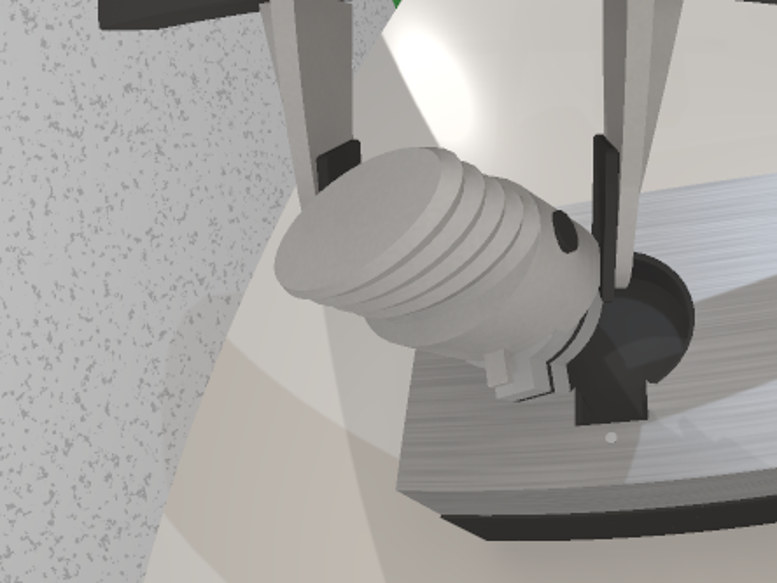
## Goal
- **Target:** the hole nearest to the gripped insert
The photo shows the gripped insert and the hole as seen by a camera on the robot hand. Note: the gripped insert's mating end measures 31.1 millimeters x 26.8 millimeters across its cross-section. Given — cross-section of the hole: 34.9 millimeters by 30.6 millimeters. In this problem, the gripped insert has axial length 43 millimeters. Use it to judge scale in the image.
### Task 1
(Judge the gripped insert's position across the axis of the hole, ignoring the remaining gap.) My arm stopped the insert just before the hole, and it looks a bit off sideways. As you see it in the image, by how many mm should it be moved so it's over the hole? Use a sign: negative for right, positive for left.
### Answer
-10.3 mm
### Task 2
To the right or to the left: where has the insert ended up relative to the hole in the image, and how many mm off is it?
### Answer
To the left, 10.3 mm
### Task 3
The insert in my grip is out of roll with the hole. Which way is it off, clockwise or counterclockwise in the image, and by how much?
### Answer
Counterclockwise, by 4°.
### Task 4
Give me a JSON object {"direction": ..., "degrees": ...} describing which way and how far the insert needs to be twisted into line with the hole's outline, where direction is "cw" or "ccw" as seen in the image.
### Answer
{"direction": "cw", "degrees": 4}
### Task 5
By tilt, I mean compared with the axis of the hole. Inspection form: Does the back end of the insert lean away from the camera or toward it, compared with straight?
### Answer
The back end leans 10° toward the camera.
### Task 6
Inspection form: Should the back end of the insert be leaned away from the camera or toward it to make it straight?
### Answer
The back end should be leaned 10° away from the camera.
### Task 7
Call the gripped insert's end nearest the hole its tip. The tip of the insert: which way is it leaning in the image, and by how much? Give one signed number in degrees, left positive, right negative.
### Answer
-22°
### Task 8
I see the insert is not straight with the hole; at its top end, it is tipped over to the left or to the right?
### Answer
It is tipped to the left.
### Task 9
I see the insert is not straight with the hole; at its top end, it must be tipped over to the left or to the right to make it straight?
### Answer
It must be tipped to the right.
